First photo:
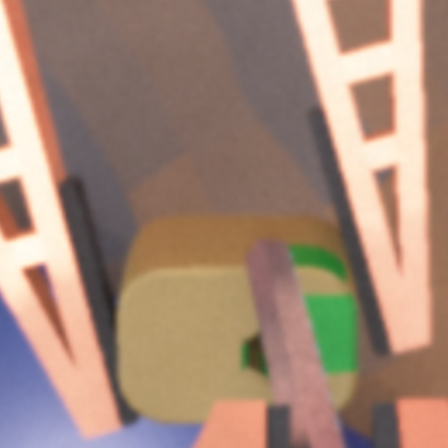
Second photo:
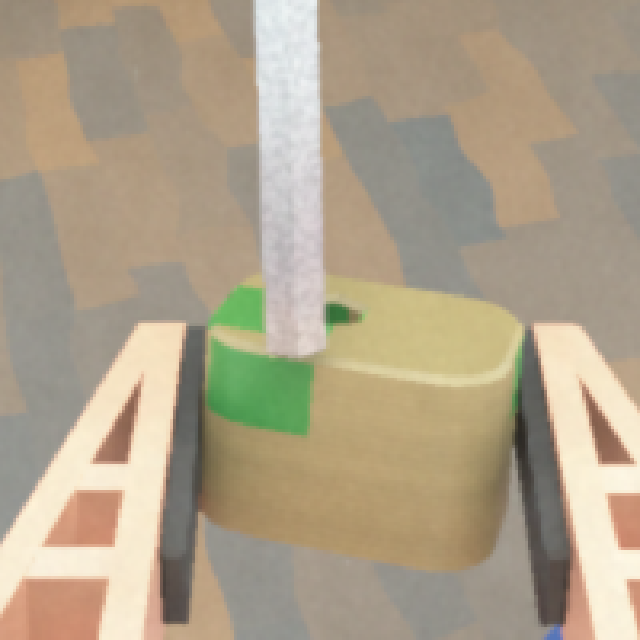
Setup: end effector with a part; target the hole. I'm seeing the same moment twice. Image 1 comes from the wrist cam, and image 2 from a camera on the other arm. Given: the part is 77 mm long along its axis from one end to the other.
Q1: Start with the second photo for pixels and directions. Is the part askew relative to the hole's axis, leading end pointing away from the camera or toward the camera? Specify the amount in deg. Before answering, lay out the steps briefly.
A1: If it were straight, the part would be seen about 66° from end-on
It's seen about 67° from end-on
Its rear end leans 67 - 66 = 1° away from the camera, so its leading end points toward the camera
Answer: toward, 1°

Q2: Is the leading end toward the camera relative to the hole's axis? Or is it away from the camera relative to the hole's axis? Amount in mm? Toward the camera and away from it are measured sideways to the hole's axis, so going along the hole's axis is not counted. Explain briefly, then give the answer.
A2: The second photo: leading end at (295, 347), hole at (329, 309)
The first photo: leading end at (269, 259), hole at (271, 355)
Let g be the gap along the axis, d the offset away from the second photo's camera, and s the offset to the right in the second photo
s ≈ -2.5 mm
In the second photo it looks -3.1 mm out along the axis: 0.92 g + 0.39 d = -3.1
In the first photo it looks -9.6 mm out along the axis: 0.41 g + 0.88 d + 0.23 s = -9.6
Solving: g = 1.2 mm, d = -10.8 mm
Answer: toward, 10.8 mm

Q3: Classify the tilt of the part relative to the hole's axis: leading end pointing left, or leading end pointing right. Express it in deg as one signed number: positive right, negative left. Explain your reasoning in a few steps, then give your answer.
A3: Leading end at (295, 347)
20 mm back along its center line: (287, 96)
If it were straight, that would be at (312, 98)
The difference has a component of 24.6 px left
At about 13.17 px/mm, that's 24.6 / 13.17 = 1.9 mm
Its rear end leans asin(1.9 / 20) = 5° that way, so its leading end points right
Answer: 5

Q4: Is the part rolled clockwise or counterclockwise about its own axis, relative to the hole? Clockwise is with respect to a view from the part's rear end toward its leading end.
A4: counterclockwise

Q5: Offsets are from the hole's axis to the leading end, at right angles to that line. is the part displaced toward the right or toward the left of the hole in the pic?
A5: toward the left

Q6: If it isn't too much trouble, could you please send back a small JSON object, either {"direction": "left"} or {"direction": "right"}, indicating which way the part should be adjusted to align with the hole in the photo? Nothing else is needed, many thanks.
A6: {"direction": "right"}

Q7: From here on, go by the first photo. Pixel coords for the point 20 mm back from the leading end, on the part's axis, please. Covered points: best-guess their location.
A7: (288, 339)

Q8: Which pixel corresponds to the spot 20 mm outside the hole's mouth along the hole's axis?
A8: (270, 445)

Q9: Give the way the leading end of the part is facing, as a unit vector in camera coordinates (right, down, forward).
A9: [-0.08, -0.18, 0.98]

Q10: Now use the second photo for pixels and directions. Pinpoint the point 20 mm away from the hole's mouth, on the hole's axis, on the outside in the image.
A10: (345, 77)

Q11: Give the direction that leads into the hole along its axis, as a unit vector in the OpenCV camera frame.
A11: [-0.07, 0.99, 0.16]

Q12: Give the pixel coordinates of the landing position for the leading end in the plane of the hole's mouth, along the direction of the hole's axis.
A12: (294, 362)

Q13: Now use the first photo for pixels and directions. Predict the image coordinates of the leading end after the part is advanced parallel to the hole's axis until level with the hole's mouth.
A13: (269, 255)

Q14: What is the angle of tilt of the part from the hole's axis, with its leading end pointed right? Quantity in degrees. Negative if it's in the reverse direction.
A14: -5

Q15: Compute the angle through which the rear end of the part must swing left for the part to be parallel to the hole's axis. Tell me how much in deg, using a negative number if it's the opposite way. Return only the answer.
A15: 5
